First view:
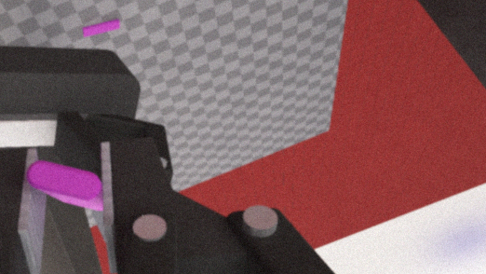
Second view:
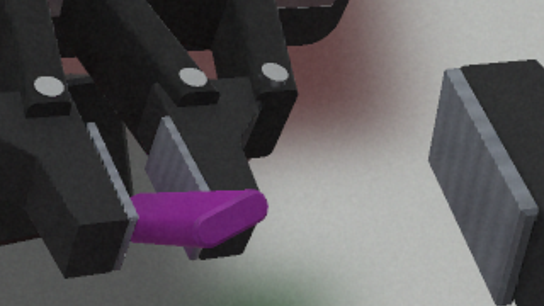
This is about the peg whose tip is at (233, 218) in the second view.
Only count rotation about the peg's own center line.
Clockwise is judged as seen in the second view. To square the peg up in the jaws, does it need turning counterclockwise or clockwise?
Clockwise
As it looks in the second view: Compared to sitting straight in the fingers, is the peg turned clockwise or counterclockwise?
Counterclockwise
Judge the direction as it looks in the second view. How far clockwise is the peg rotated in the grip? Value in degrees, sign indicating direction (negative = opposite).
-19
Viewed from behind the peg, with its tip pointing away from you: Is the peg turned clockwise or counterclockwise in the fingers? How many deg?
19° clockwise
